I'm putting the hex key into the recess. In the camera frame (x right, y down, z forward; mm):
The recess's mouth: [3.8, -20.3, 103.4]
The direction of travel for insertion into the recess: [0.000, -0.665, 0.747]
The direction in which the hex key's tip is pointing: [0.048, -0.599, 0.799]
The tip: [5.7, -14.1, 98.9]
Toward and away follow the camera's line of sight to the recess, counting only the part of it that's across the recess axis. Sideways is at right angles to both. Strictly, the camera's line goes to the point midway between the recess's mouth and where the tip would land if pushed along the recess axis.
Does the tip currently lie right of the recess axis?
Yes

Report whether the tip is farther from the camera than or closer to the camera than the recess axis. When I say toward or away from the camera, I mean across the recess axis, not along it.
Farther

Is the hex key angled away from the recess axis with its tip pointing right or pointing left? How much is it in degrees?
Right, 2 deg

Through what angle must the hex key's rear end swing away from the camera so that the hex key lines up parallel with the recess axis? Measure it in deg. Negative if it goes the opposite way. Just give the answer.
5
